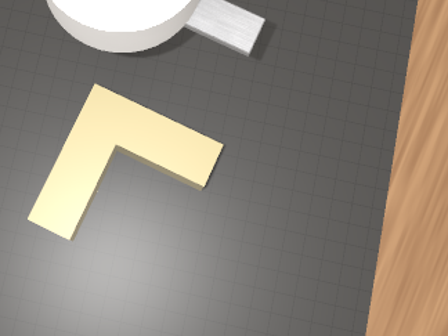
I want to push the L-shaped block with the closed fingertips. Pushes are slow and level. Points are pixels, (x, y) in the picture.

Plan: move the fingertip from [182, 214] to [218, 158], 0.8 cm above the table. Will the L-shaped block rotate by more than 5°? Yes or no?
Yes
